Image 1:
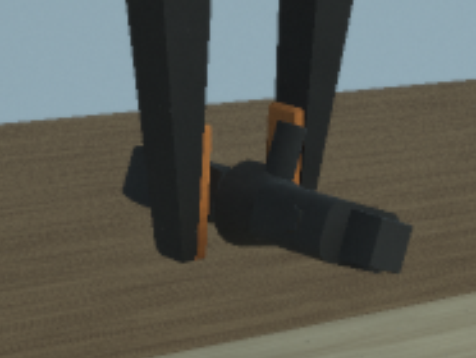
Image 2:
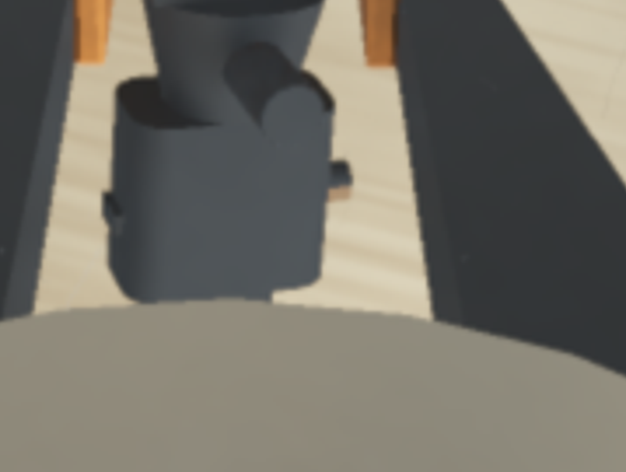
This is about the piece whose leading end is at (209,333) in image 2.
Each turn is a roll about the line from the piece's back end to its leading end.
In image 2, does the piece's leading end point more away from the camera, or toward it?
away
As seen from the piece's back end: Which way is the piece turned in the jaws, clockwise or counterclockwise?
counterclockwise
